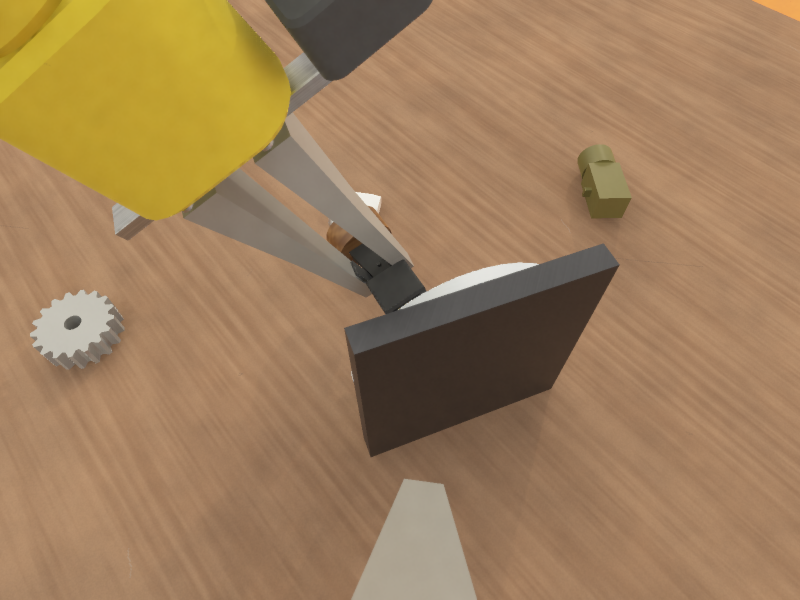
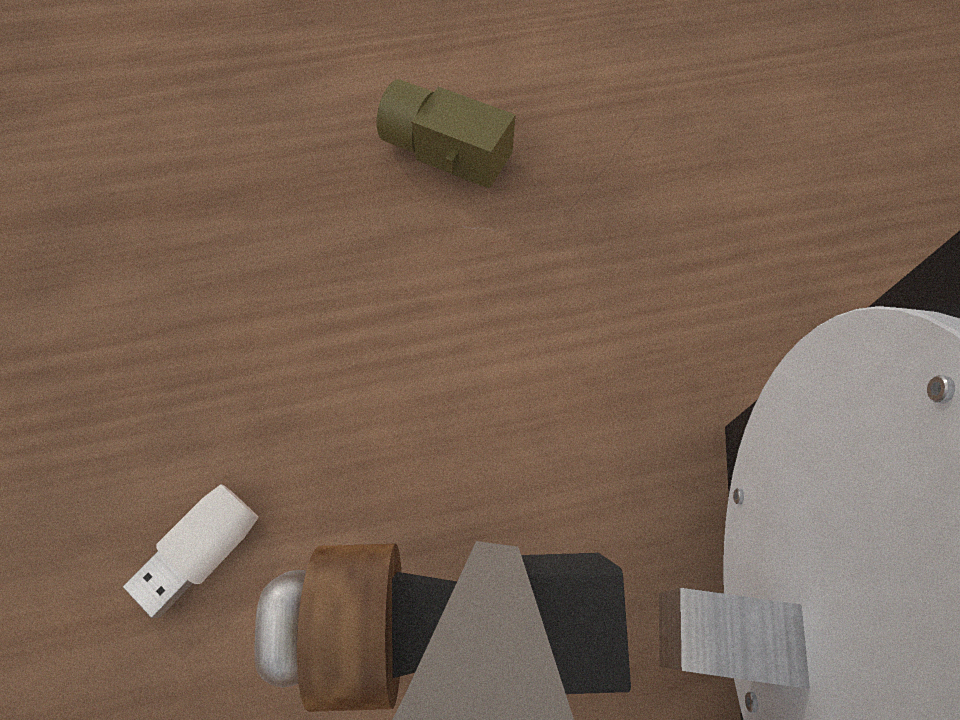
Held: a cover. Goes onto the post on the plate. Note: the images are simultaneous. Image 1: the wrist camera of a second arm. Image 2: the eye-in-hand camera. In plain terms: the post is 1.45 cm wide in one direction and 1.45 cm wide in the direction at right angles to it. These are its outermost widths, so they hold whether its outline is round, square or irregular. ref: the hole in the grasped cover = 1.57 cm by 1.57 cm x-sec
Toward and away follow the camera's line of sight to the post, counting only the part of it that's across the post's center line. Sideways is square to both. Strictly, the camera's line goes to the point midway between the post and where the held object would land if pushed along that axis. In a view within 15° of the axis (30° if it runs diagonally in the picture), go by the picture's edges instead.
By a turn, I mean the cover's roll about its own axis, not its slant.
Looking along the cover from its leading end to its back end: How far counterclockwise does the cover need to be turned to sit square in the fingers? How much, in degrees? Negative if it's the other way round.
14

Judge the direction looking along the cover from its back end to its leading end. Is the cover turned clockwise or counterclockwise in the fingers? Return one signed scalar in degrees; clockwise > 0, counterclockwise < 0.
-14
